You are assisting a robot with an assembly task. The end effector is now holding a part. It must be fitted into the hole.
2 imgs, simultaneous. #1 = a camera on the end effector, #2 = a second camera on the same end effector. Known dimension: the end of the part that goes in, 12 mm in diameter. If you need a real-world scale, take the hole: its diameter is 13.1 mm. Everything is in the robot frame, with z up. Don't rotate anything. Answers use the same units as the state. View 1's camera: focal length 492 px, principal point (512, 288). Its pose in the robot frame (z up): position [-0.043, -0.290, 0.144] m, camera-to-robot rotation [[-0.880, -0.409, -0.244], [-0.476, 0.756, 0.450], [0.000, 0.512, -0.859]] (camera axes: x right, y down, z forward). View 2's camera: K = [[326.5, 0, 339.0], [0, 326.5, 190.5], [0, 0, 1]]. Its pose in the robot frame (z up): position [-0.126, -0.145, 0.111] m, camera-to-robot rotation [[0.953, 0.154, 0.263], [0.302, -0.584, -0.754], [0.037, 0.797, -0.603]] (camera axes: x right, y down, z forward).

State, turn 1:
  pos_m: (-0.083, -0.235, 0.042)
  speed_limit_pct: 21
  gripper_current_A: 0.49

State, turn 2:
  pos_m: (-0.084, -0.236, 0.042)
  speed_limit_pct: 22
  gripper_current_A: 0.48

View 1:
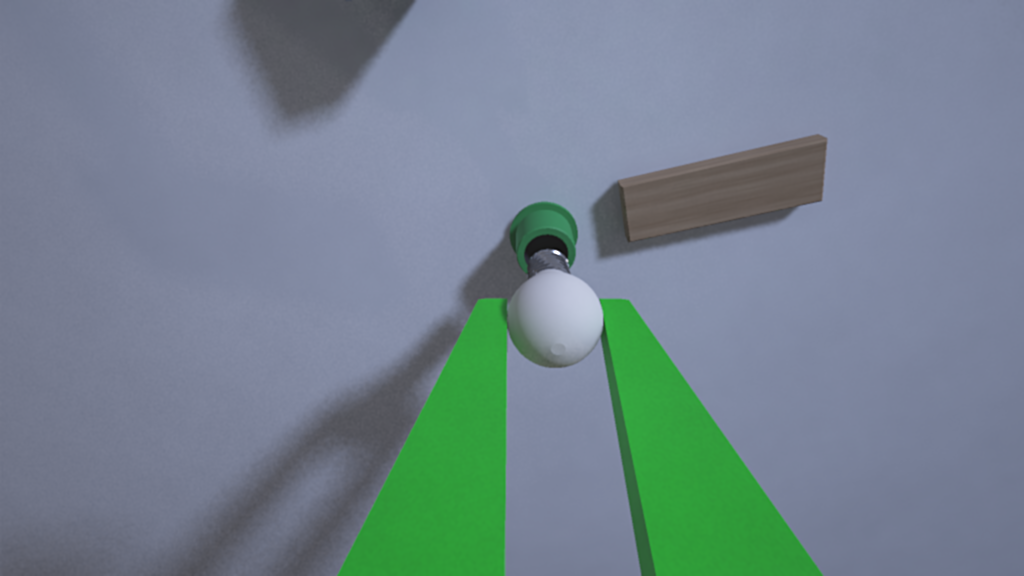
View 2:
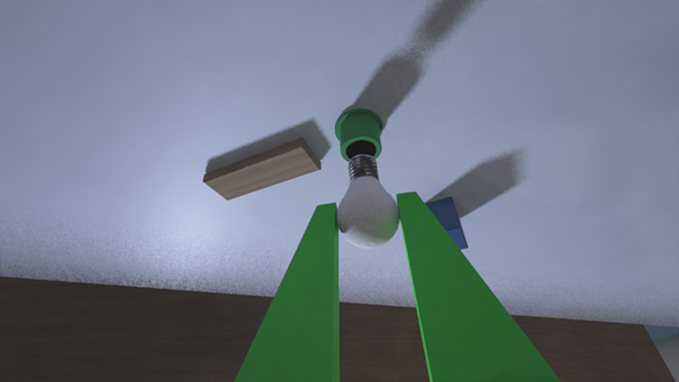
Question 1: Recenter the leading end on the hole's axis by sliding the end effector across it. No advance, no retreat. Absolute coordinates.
(-0.084, -0.236, 0.042)
